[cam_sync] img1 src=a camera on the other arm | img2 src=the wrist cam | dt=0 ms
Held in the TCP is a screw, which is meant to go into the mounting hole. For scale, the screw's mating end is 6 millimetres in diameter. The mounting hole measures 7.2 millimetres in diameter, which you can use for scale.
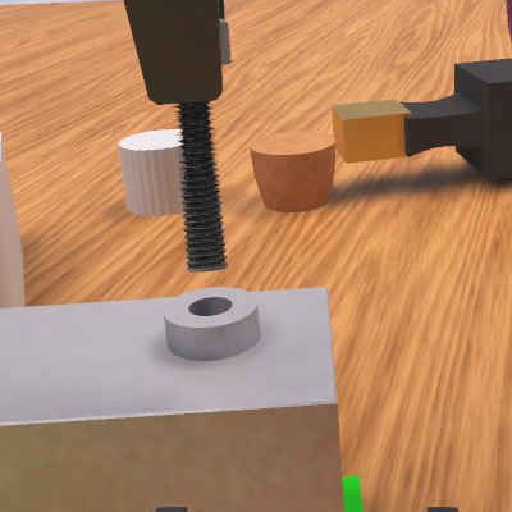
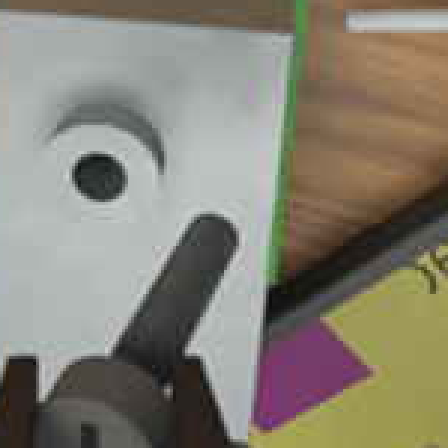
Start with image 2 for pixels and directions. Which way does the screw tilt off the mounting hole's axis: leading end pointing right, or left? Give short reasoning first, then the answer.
Leading end at (214, 234)
30 mm back along its center line: (110, 422)
If it were straight, that would be at (192, 440)
The difference has a component of 83.7 px left
At about 12.17 px/mm, that's 83.7 / 12.17 = 6.9 mm
Its back end leans asin(6.9 / 30) = 13° that way, so its leading end points right
So: right

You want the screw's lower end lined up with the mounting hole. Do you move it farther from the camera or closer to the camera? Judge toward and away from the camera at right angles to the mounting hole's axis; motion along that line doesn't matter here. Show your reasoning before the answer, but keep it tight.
Image 2: leading end at (214, 234), mounting hole at (99, 177)
Image 1: leading end at (207, 268), mounting hole at (210, 306)
Let g be the gap along the axis, d the offset away from image 2's camera, and s the offset to the right in image 2
s ≈ 14.5 mm
In image 2 it looks 2.0 mm out along the axis: 0.54 g + 0.84 d - 0.09 s = 2.0
In image 1 it looks 5.4 mm out along the axis: 0.91 g + 0.11 d - 0.4 s = 5.4
Solving: g = 12.8 mm, d = -4.3 mm
So: farther
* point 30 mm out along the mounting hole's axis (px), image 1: (189, 126)
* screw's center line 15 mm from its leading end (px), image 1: (198, 163)
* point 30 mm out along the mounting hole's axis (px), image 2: (48, 335)
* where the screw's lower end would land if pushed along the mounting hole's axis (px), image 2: (220, 175)
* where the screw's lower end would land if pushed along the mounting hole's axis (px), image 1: (216, 348)

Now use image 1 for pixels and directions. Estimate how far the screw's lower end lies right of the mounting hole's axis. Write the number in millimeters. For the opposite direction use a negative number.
+0.2

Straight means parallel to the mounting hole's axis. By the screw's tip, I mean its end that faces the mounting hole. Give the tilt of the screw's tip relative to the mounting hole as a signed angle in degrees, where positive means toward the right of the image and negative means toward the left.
-2°

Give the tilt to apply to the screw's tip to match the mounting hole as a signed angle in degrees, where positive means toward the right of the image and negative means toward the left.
+2°
